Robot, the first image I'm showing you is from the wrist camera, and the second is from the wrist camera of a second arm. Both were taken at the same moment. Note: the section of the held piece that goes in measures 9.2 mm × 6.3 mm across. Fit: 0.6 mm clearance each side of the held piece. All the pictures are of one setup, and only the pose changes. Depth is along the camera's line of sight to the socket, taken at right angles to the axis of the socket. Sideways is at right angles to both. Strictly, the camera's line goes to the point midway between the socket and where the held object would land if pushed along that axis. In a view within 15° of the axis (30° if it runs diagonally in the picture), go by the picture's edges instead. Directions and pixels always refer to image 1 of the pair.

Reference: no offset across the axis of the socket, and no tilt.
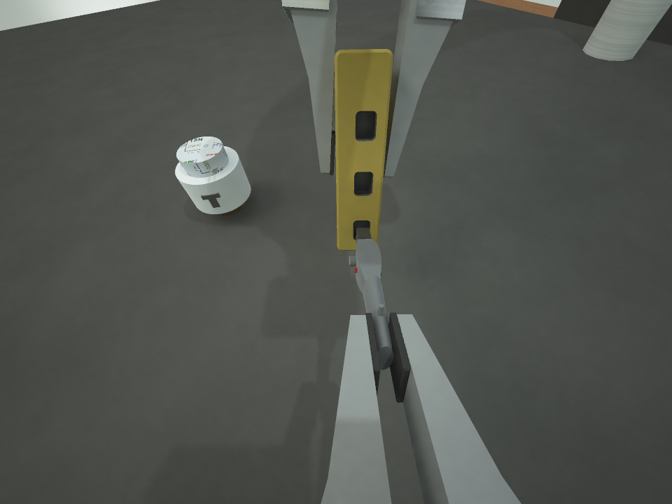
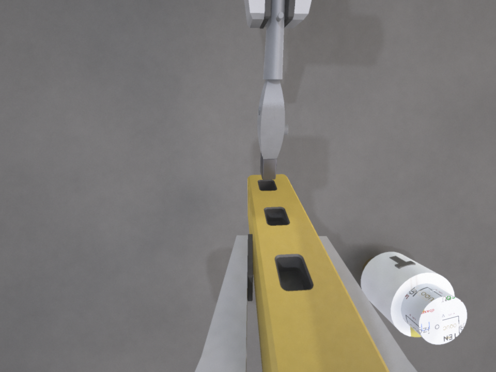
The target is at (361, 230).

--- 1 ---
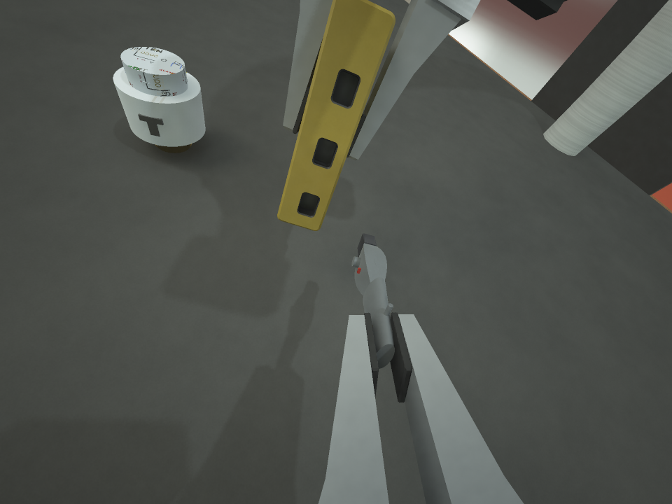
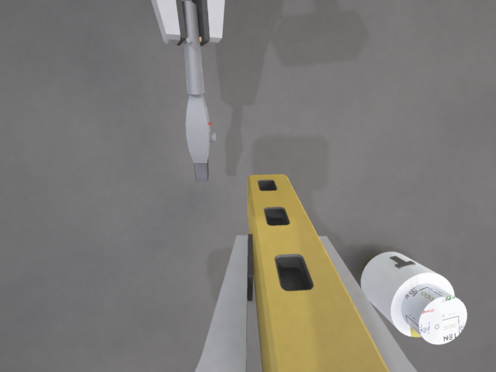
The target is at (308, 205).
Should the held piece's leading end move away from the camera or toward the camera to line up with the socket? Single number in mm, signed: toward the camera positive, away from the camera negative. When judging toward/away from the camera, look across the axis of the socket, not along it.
+20.6
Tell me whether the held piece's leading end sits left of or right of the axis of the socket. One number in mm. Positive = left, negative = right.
-27.1
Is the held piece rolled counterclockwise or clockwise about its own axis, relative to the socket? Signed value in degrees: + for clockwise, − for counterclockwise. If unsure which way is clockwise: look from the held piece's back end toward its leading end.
-4
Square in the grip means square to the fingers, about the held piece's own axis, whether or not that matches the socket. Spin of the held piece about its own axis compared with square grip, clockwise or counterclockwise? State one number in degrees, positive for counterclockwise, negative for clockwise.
-17
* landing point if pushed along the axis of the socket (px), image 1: (365, 241)

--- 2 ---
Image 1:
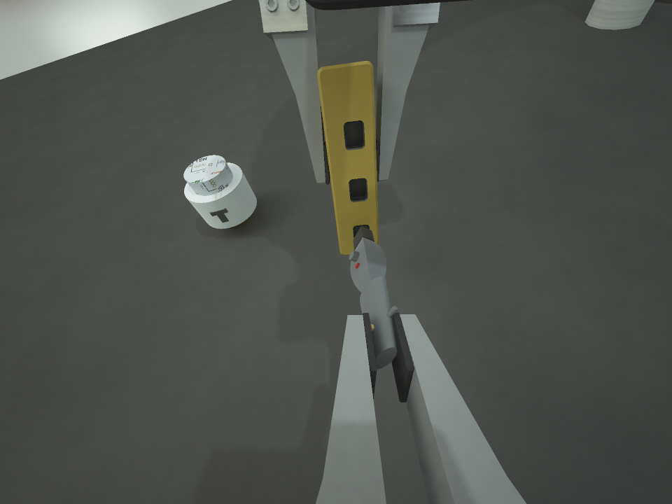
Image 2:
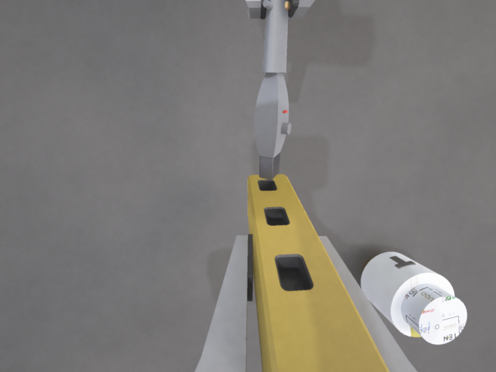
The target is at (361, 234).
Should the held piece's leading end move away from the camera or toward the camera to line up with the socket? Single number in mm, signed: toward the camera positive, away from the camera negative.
-3.7
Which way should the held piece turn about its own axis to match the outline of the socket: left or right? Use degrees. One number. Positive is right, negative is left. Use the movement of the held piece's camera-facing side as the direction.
-32
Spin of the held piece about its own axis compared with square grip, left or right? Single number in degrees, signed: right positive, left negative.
+26
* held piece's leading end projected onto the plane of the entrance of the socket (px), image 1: (361, 228)

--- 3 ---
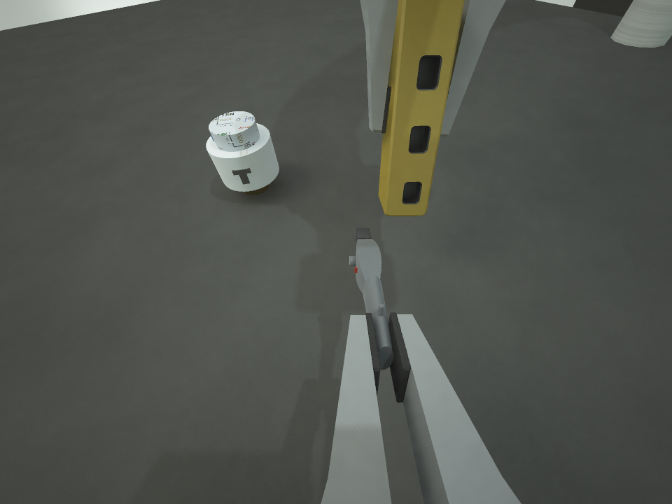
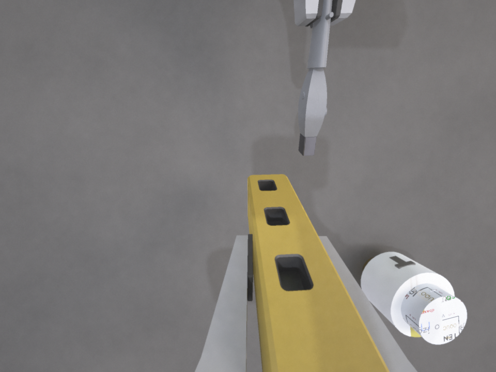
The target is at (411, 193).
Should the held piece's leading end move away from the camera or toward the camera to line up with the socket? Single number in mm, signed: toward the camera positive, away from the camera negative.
+7.9
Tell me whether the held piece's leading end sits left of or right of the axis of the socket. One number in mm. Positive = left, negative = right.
+29.0
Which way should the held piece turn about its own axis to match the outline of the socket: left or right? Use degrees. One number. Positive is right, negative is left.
0
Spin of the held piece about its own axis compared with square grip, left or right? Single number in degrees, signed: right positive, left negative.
0
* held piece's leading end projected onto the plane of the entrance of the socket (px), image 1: (361, 226)
